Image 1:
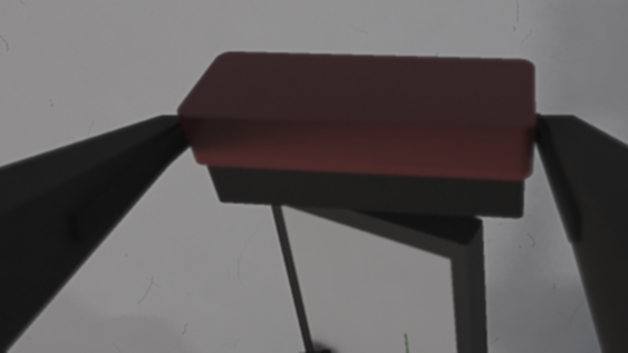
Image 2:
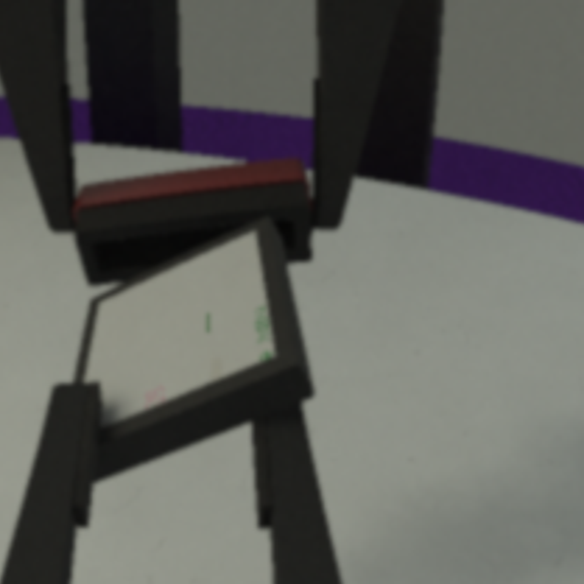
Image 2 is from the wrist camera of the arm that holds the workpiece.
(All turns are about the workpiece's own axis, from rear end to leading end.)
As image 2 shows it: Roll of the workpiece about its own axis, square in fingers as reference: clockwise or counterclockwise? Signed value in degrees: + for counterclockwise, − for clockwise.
+28

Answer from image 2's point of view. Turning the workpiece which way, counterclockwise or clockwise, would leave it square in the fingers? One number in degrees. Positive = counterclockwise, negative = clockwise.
-28

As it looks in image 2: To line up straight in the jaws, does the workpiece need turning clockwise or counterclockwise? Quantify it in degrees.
28° clockwise
